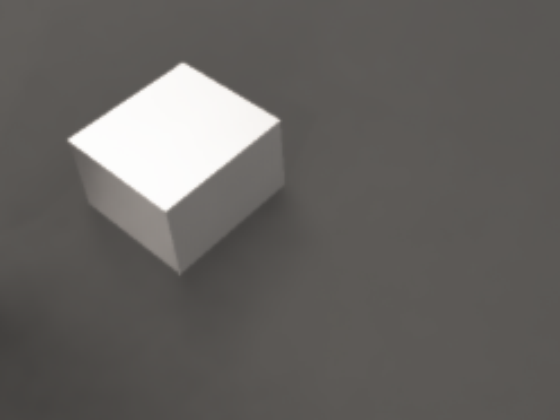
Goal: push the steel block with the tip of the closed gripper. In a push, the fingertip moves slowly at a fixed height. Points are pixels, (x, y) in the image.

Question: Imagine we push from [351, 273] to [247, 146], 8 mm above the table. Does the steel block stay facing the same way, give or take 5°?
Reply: No

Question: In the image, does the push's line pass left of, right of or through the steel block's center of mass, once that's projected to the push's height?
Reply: Right of it

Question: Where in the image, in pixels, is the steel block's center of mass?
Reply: [181, 163]
